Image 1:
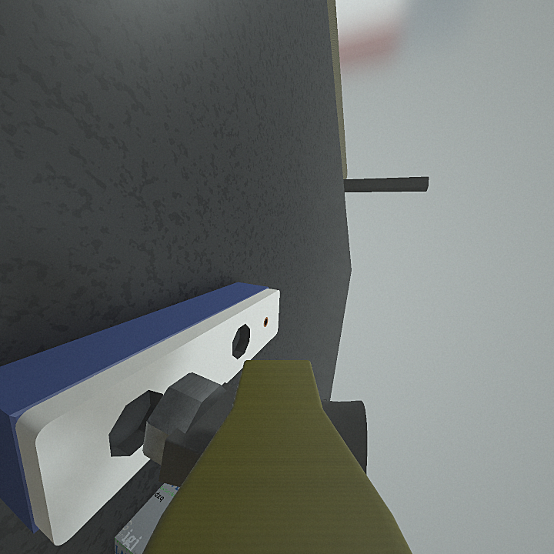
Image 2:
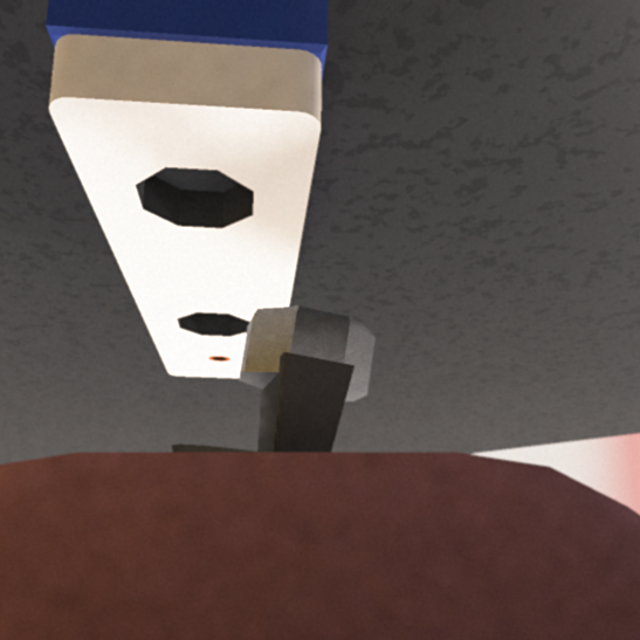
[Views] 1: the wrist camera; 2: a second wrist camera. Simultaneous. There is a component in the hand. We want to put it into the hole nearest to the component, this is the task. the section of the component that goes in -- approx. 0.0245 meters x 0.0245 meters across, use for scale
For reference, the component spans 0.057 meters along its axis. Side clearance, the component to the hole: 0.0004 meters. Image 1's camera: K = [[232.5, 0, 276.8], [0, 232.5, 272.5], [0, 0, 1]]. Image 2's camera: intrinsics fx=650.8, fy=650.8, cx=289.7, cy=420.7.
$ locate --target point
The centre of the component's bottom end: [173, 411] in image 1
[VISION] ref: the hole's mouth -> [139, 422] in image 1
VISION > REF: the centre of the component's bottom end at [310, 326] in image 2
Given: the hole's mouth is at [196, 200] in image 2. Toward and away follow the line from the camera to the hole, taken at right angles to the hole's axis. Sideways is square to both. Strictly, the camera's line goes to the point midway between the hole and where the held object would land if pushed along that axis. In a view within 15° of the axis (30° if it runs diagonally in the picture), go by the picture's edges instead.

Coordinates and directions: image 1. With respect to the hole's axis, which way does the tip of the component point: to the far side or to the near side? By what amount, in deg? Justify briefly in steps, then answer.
If it were straight, the component would be seen about 55° from end-on
It's seen about 63° from end-on
Its back end leans 63 - 55 = 8° to the far side, so its tip points to the near side
=> Near side, 8°
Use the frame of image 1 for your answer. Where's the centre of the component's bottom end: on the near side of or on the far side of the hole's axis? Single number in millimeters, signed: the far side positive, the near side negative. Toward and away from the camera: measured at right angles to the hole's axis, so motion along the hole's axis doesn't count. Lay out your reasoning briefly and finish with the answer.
Image 1: tip at [173, 411], hole at [139, 422]
Image 2: tip at [310, 326], hole at [196, 200]
Let g be the gap along the axis, d the offset away from image 1's camera, and s the offset downward in image 1
s ≈ -7.6 mm
In image 1 it looks 7.4 mm out along the axis: 0.77 g + 0.64 d + 0.02 s = 7.4
In image 2 it looks 24.2 mm across the axis (right is positive): -0.75 d - 0.66 s = 24.2
Solving: g = 31.1 mm, d = -25.6 mm
=> -25.6
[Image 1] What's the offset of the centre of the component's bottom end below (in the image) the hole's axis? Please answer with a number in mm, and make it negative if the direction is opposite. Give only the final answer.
-7.6
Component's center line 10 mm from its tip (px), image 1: [198, 423]
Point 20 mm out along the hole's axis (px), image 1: [173, 440]
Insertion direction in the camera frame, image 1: [-0.92, -0.12, 0.38]
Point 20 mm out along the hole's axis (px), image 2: [192, 285]
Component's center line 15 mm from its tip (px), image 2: [299, 398]
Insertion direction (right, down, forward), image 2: [0.02, -0.98, 0.19]
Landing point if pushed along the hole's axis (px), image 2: [313, 185]
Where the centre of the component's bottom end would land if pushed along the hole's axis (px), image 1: [114, 383]
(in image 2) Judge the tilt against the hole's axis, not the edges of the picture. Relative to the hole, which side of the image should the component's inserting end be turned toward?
Left
